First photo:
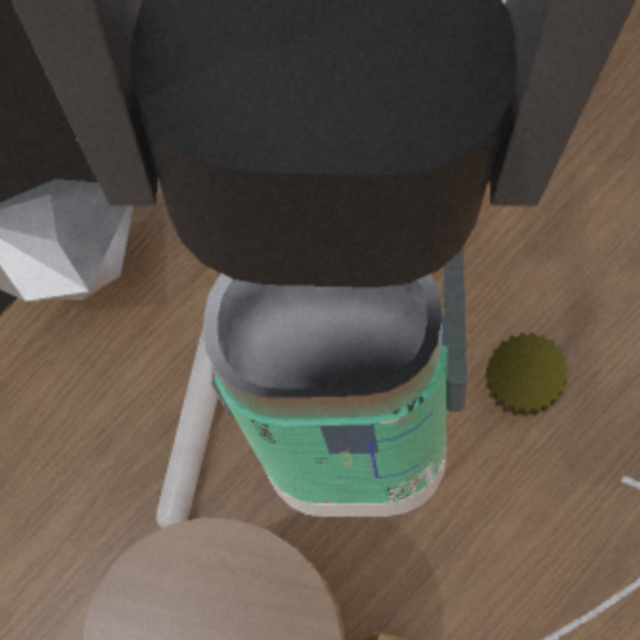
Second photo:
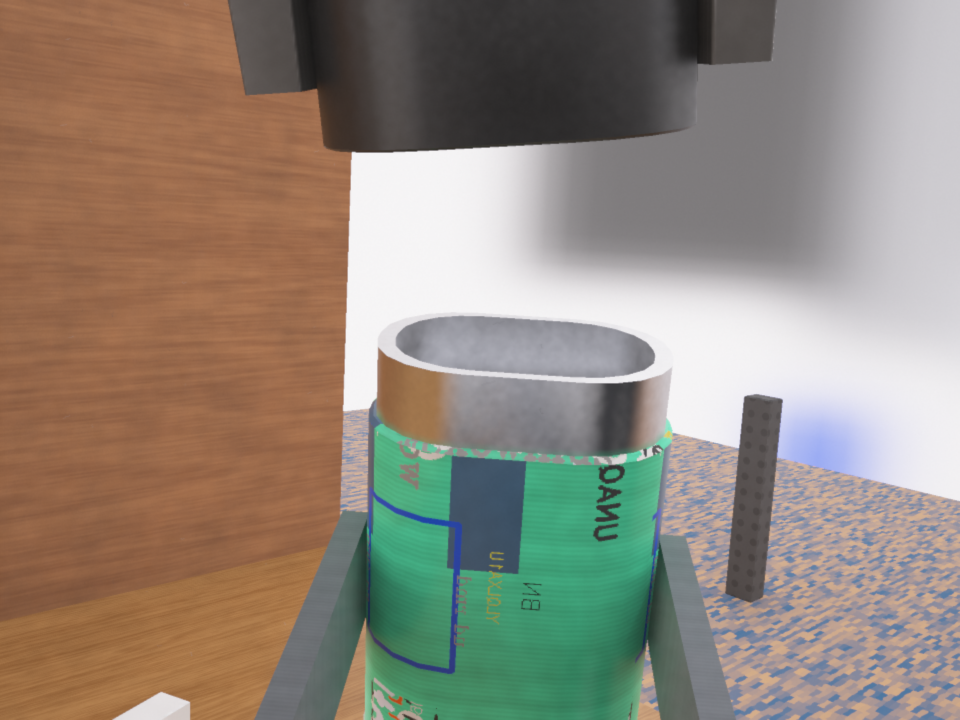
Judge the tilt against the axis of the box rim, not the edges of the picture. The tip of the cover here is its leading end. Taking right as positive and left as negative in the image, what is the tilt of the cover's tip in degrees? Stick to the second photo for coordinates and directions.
6.5°
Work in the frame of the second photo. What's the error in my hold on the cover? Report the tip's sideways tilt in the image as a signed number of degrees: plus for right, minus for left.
6.5°
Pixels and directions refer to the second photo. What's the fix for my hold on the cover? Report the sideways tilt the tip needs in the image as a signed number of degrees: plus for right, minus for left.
-6.5°
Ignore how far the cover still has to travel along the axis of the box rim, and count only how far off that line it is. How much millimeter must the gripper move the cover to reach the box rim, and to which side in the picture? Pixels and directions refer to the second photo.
3 mm to the right
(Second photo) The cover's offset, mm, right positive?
-3 mm
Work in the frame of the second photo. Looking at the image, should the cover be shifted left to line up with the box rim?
No
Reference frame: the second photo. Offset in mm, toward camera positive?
6 mm
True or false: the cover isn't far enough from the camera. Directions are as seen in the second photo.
True
